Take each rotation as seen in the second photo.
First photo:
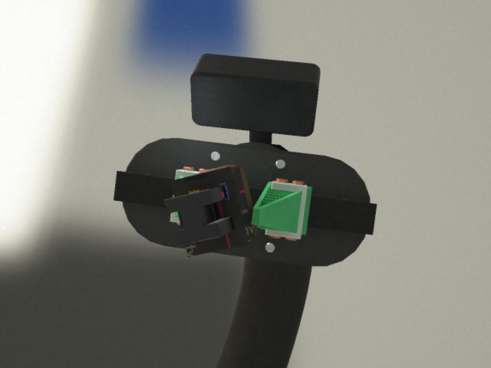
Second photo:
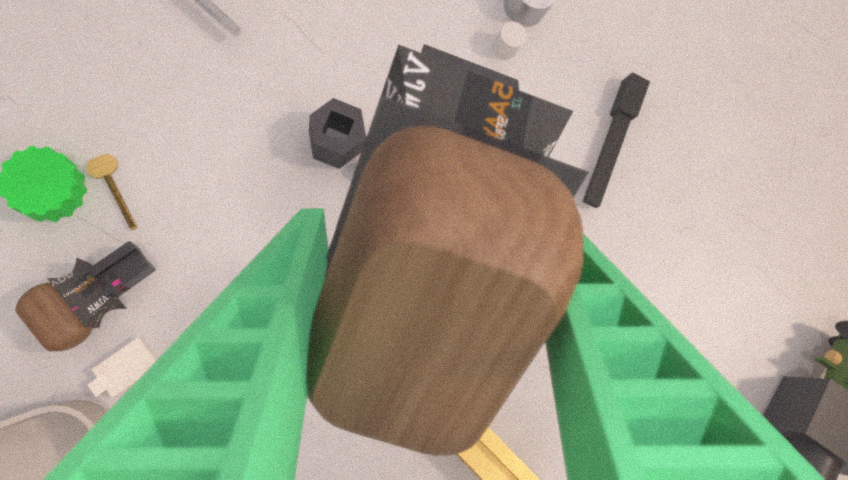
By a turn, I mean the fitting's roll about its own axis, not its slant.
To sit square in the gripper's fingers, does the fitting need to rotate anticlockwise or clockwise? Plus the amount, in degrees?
anticlockwise, 20°
